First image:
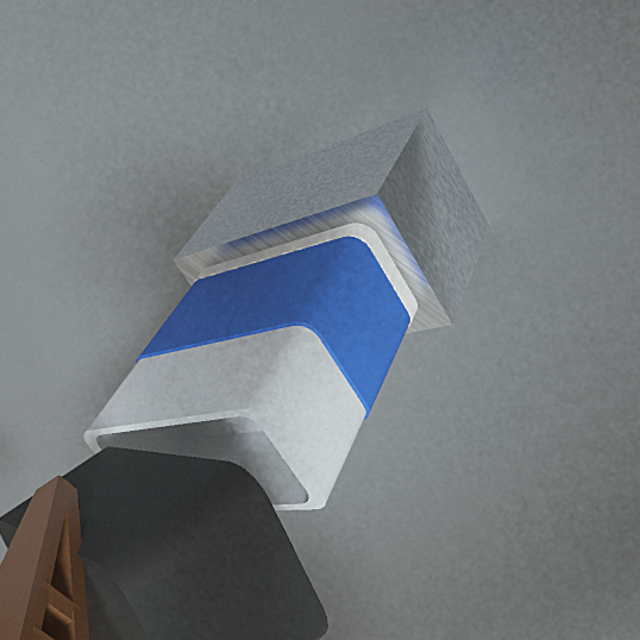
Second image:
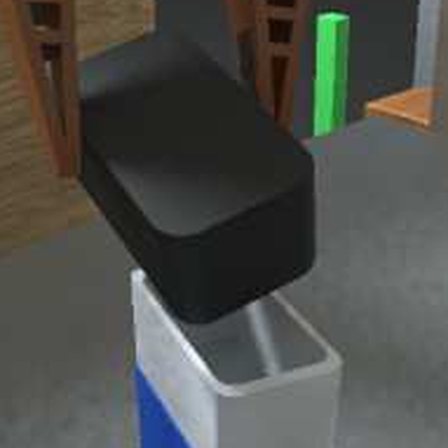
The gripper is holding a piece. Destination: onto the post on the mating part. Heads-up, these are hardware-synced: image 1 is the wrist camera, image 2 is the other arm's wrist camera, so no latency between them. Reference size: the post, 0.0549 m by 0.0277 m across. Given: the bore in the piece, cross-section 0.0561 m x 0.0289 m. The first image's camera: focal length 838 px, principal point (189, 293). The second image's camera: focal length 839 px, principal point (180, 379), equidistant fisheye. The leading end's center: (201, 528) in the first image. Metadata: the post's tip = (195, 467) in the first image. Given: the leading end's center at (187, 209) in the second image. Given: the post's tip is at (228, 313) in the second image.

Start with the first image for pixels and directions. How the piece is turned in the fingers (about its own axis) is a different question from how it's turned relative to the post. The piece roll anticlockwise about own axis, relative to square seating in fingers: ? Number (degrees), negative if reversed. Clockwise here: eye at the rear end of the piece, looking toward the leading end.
11
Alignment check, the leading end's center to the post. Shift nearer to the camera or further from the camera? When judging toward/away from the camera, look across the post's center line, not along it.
Further
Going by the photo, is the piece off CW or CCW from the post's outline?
It's off 5° CCW.
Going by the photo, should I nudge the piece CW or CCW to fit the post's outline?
Nudge it 5° CW.
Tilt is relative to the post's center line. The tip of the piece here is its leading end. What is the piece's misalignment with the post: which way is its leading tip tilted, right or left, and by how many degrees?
Right, 21 degrees
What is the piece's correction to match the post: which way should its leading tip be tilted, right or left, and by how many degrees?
Left, 21 degrees
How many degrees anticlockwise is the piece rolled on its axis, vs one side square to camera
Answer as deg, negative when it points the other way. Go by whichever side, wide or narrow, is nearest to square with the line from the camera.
-24
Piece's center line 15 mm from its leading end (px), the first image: (136, 577)
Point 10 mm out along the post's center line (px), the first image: (173, 503)
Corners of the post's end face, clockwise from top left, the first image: (77, 432), (260, 406), (333, 508), (145, 514)
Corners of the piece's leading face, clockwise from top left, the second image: (67, 165), (186, 111), (327, 264), (188, 336)
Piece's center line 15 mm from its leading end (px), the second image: (178, 159)
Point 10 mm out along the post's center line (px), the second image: (228, 273)
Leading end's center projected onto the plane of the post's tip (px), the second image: (189, 284)
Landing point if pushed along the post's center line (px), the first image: (243, 453)
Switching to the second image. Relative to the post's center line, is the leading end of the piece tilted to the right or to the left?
Right
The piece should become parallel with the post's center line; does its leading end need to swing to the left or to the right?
Left
